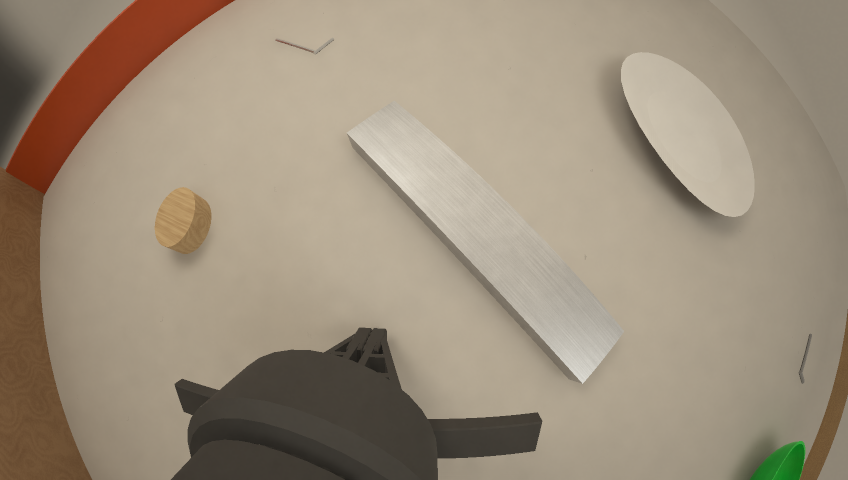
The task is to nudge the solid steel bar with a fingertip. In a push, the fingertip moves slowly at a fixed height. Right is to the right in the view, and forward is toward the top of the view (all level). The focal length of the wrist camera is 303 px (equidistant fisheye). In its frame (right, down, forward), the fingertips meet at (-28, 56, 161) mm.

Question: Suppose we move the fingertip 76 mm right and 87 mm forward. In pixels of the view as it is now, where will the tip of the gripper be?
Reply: (500, 195)

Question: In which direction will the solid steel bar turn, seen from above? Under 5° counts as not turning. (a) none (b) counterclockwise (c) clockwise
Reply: c
